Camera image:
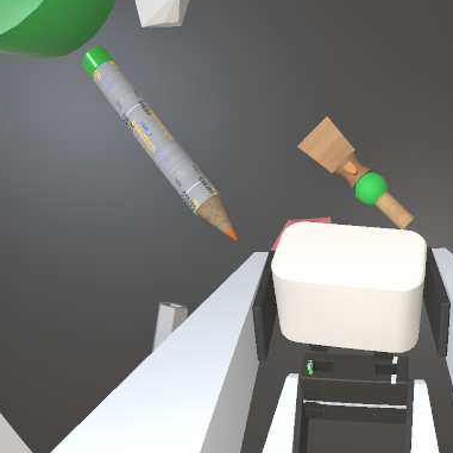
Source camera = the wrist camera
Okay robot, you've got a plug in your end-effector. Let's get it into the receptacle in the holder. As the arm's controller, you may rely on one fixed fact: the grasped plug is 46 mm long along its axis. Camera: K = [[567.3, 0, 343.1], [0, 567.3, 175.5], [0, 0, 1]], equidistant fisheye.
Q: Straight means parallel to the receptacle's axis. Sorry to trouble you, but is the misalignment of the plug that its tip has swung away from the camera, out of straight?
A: Yes
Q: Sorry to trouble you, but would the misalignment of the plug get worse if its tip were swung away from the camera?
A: Yes
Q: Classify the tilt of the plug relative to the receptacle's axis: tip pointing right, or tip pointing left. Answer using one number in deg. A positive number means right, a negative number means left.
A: -2
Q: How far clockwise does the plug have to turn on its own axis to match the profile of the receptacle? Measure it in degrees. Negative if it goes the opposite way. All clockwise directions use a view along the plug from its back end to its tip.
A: -3
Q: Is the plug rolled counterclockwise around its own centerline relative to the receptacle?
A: No
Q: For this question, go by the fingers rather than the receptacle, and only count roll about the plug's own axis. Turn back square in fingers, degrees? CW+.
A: -9°
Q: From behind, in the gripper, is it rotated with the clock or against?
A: with
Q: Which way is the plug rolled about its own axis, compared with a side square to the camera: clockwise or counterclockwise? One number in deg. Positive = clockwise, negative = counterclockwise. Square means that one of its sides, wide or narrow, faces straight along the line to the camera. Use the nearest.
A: +9
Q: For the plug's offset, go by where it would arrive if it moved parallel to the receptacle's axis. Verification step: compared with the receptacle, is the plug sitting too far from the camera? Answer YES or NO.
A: YES
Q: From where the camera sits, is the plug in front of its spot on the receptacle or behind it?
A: behind
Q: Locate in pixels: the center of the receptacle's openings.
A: (354, 367)
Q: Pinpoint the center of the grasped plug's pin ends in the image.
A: (352, 351)
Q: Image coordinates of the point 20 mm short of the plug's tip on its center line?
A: (351, 313)
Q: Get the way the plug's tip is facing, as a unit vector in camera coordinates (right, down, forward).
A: [0.02, 0.82, 0.57]
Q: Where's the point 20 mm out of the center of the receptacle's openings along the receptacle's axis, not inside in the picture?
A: (352, 326)
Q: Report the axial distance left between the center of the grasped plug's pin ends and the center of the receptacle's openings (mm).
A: 6.9
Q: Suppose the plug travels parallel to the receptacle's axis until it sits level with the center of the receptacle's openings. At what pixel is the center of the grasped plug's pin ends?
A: (353, 365)
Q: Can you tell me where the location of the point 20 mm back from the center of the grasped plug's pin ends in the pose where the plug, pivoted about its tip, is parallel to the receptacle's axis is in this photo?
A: (349, 308)
